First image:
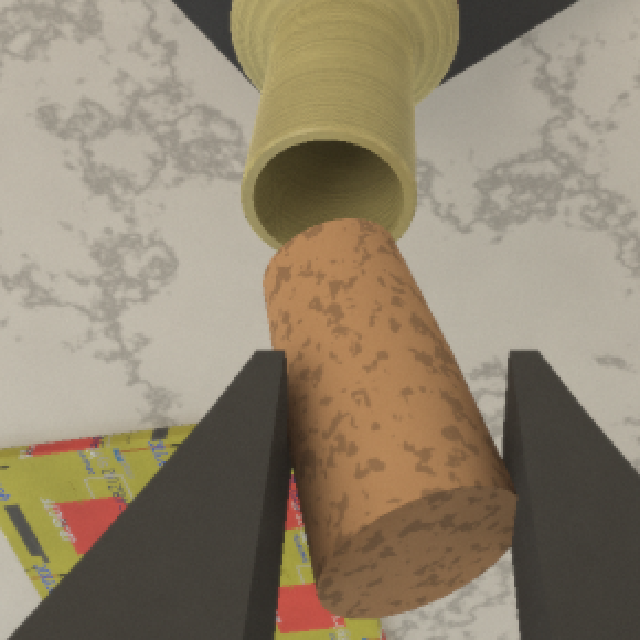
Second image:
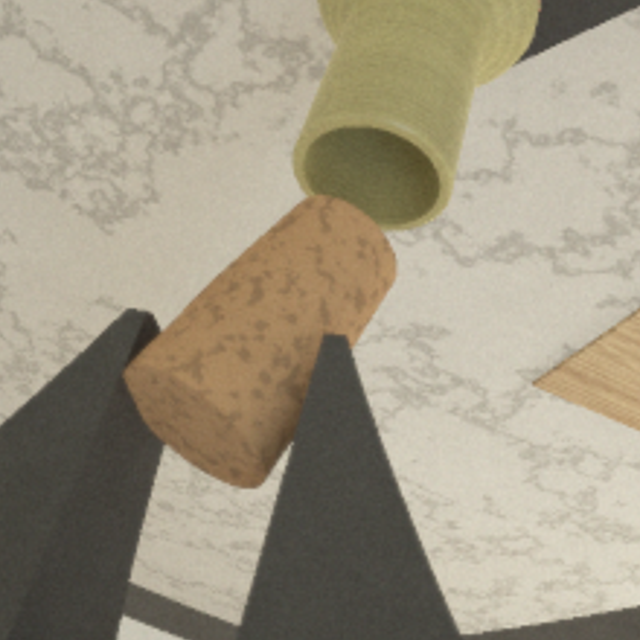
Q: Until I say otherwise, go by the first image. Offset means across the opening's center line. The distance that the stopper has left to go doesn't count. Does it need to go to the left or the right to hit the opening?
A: left
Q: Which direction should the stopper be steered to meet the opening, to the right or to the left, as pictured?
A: It should be steered to the left.
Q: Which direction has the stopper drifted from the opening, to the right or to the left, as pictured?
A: It has drifted to the right.
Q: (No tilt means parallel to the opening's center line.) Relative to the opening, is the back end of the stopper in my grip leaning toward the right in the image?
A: Yes
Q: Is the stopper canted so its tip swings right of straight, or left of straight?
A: Left
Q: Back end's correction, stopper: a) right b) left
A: b
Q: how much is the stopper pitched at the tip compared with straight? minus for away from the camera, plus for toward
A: +4.8°
